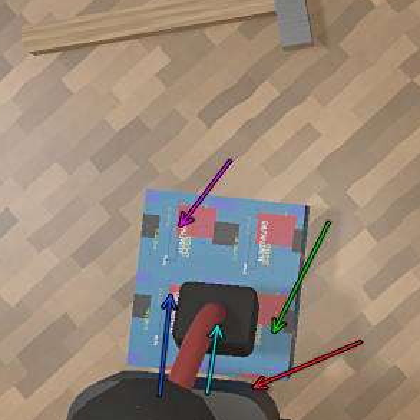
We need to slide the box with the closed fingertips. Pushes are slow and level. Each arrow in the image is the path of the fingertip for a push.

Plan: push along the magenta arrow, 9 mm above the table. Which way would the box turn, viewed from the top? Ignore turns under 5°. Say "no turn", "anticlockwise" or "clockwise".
anticlockwise
